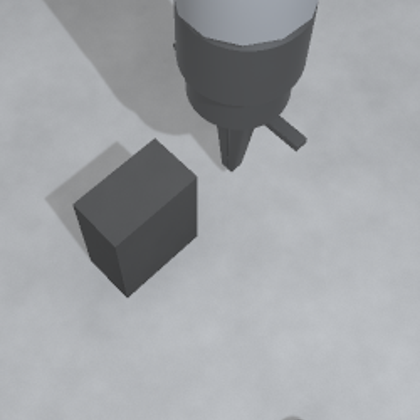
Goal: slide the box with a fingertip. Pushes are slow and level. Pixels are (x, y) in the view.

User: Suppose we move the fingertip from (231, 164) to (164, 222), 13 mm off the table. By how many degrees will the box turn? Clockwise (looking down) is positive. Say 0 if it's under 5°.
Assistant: 0
